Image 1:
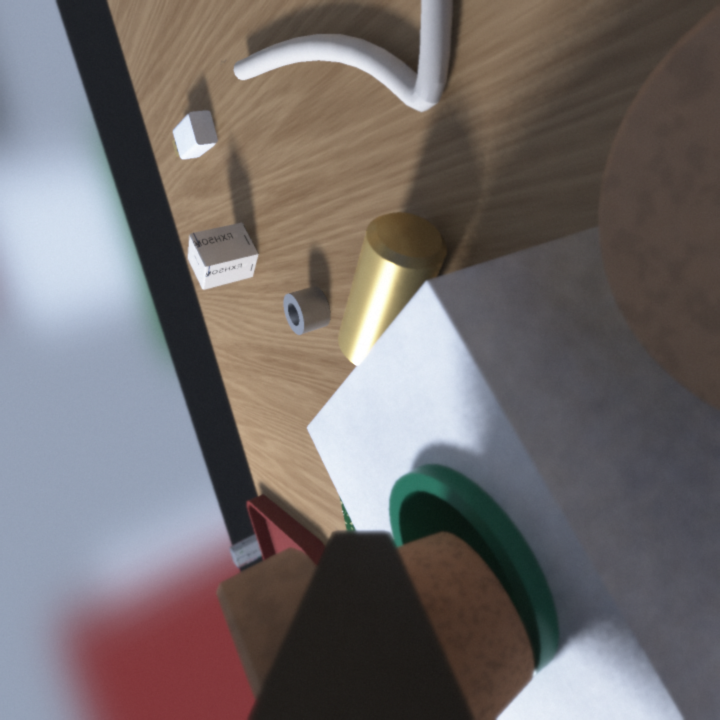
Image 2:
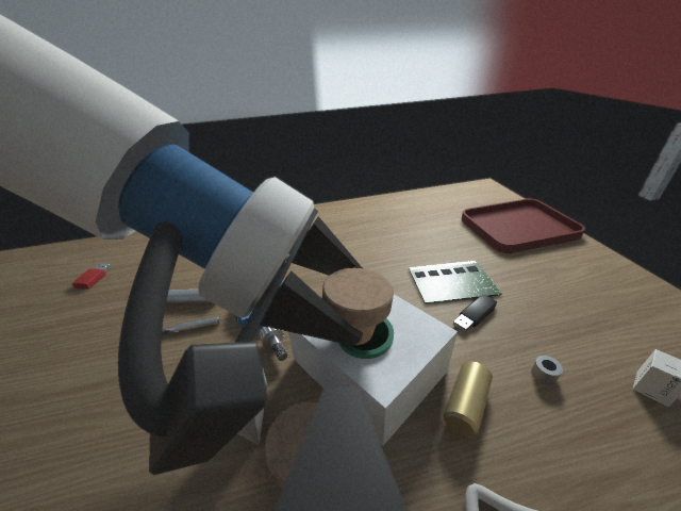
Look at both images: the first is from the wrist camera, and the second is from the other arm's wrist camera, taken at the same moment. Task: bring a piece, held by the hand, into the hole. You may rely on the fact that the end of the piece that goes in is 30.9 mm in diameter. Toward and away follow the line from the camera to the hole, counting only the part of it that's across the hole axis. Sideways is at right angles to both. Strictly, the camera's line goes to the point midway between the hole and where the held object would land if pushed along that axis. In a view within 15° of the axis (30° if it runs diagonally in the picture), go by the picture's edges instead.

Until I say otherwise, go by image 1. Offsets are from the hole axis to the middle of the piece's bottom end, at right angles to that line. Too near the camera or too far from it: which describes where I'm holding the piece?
Too near the camera.
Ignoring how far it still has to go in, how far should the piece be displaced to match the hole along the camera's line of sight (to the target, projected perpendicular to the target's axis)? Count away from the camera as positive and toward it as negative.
+5 mm
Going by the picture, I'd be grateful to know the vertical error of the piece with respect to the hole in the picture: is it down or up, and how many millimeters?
Down, 6 mm
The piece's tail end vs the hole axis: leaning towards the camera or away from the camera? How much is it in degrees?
Away, 6°
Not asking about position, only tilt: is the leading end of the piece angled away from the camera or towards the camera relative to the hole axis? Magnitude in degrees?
Towards, 6°
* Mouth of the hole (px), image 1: (453, 574)
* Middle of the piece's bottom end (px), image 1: (477, 605)
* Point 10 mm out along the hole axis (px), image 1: (408, 604)
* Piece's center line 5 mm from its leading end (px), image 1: (452, 621)
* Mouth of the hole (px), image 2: (365, 331)
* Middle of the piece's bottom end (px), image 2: (353, 330)
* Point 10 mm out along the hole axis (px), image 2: (365, 320)
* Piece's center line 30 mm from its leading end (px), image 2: (357, 295)
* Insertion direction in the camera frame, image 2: [0.04, 0.82, 0.58]
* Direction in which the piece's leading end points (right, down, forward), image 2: [-0.05, 0.85, 0.53]
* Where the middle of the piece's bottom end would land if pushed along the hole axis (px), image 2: (353, 332)
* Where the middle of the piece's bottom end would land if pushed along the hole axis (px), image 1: (484, 600)
